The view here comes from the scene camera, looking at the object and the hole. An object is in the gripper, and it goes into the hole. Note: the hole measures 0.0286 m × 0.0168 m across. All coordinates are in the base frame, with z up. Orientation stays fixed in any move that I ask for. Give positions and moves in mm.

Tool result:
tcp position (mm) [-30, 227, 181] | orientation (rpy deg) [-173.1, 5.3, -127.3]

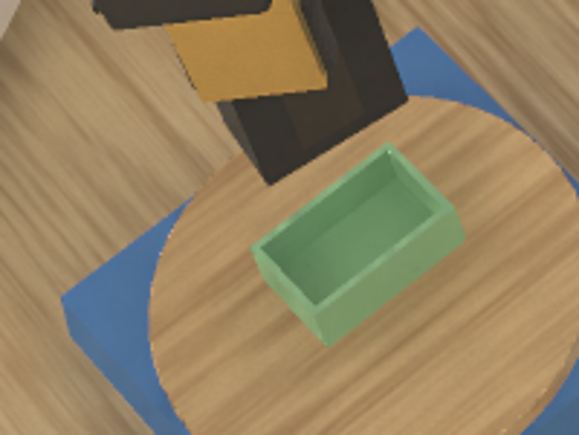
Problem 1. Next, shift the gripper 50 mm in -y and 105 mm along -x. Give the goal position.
[-135, 177, 181]
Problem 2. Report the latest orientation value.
[-173.1, 5.3, -127.3]
